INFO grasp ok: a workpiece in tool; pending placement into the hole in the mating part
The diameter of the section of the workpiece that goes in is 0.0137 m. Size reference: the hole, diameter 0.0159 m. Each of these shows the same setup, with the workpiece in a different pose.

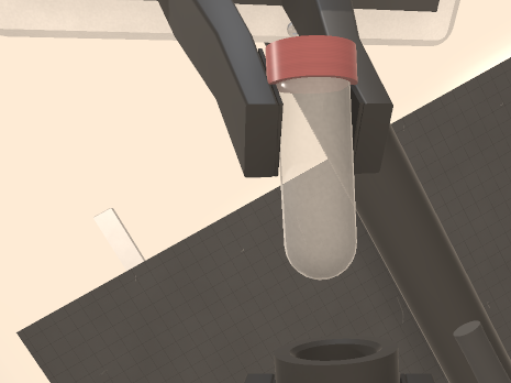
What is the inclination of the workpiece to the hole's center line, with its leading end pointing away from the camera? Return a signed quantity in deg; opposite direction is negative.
0

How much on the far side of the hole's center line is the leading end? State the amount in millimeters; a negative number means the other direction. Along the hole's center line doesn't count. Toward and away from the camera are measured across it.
0.1

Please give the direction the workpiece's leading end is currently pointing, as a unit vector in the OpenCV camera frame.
[0.05, 0.99, 0.12]

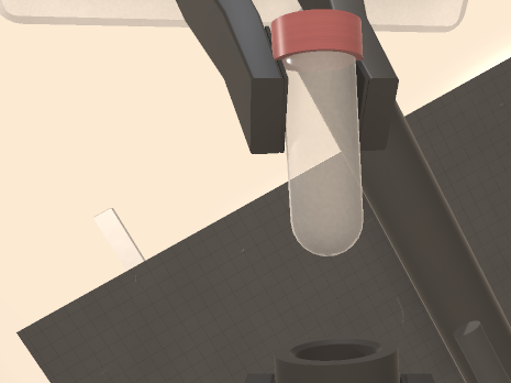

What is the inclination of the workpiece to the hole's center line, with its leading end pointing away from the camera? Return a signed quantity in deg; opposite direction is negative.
0

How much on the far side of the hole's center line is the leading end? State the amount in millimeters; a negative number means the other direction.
0.7

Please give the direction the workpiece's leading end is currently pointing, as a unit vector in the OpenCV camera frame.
[0.05, 0.99, 0.12]

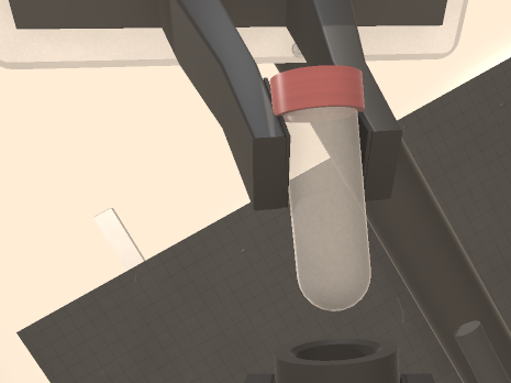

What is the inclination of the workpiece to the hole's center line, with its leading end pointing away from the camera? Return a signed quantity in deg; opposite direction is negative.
-1

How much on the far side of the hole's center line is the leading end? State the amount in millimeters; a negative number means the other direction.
-2.8

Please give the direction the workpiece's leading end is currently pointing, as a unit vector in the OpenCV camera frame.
[0.09, 0.99, 0.11]

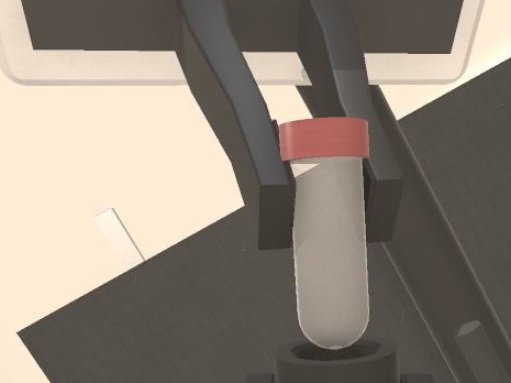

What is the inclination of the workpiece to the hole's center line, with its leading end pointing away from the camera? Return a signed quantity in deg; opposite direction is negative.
0

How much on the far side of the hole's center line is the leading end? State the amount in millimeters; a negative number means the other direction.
0.3

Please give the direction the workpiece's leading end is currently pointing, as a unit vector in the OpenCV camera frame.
[0.05, 0.99, 0.12]

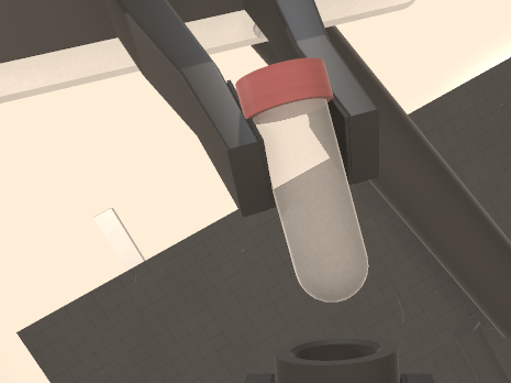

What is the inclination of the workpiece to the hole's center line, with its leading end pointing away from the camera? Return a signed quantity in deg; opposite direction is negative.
0

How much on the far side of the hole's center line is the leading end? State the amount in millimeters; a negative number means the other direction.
-2.3

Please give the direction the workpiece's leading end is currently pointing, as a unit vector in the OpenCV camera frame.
[0.26, 0.96, 0.11]

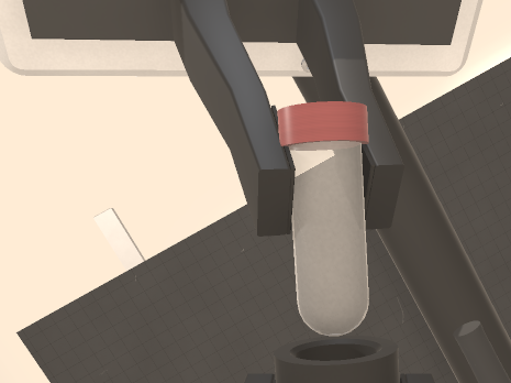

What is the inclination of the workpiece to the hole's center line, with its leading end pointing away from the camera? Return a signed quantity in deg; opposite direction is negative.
0

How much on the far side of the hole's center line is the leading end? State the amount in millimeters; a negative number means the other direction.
0.0

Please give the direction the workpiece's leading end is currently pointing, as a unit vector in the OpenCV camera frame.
[0.05, 0.99, 0.12]

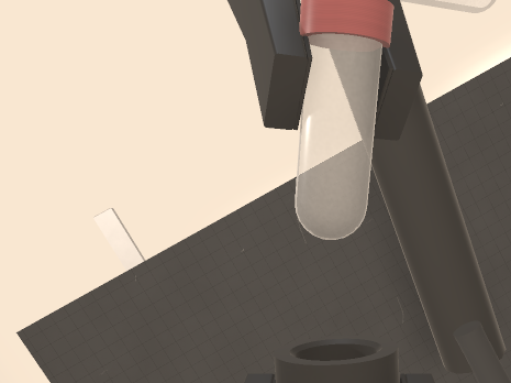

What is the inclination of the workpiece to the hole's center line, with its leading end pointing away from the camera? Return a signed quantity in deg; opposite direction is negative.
5

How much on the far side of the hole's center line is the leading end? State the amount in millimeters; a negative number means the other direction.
1.8

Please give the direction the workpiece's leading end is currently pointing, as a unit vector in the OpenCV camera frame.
[-0.09, 0.98, 0.20]

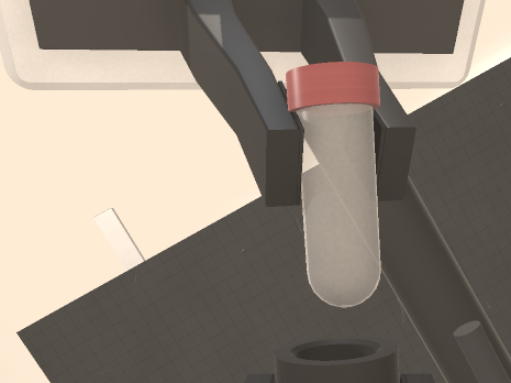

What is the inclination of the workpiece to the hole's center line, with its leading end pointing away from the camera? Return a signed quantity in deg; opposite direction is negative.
1

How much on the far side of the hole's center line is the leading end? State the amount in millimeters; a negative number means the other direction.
-2.2

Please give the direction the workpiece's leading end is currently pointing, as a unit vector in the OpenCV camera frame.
[0.06, 0.99, 0.14]
